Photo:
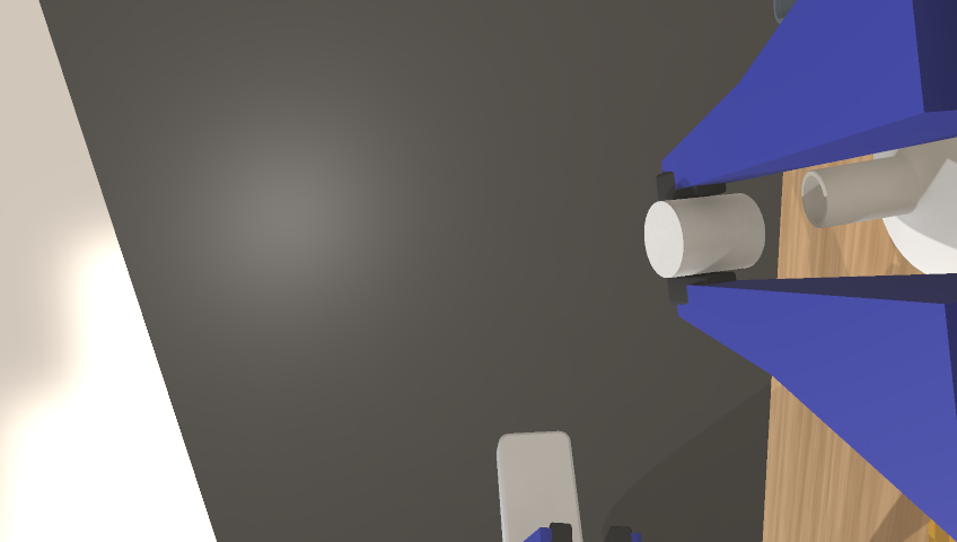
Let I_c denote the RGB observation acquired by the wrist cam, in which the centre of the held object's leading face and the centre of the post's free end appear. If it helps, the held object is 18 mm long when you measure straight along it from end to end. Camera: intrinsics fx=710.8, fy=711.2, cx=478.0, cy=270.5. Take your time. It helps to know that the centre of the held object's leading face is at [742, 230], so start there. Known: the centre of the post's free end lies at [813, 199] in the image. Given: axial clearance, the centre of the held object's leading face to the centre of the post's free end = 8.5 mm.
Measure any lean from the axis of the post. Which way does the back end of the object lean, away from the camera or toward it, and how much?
Toward the camera, 18 degrees.
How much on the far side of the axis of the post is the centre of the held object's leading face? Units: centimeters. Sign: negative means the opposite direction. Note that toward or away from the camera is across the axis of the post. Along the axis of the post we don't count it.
1.67
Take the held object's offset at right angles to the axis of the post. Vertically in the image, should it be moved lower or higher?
Higher
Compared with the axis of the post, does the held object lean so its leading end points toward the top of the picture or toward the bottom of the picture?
down
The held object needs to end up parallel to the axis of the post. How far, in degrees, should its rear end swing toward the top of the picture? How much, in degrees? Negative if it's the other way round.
-3
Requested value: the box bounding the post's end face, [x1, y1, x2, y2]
[801, 170, 827, 228]
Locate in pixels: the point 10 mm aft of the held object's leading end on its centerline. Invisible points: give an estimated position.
[699, 235]
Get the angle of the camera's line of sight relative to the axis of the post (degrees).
68°
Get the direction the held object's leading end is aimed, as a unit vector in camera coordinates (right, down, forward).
[0.96, -0.11, 0.24]
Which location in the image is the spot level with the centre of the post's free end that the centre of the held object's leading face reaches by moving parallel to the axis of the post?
[783, 223]
